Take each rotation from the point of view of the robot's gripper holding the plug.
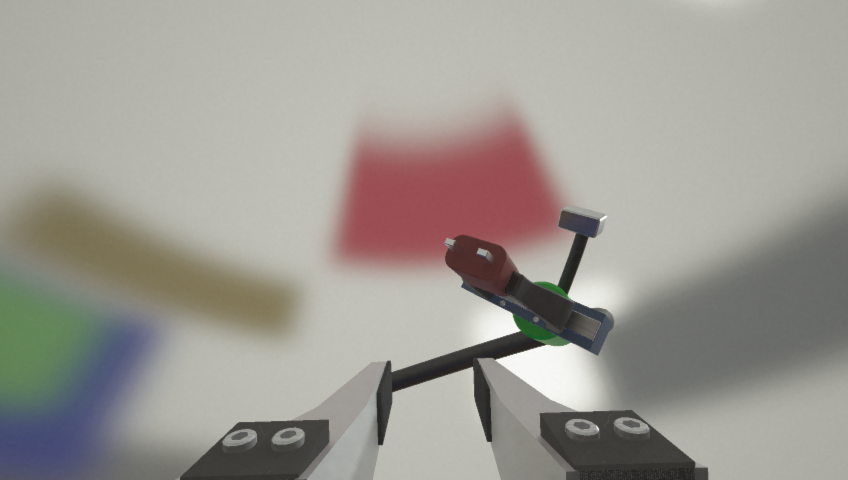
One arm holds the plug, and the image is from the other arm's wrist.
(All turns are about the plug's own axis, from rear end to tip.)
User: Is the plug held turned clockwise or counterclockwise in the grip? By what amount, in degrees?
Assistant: clockwise, 5 deg
